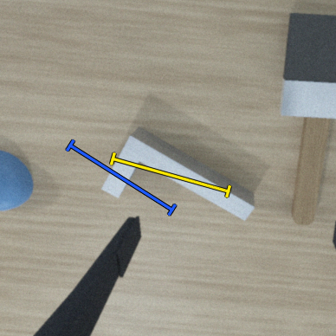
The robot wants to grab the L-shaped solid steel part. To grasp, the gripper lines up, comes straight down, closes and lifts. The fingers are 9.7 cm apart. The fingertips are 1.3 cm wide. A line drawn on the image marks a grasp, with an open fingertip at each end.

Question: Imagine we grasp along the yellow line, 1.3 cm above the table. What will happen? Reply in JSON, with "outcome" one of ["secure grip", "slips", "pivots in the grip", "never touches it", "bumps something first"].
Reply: {"outcome": "bumps something first"}
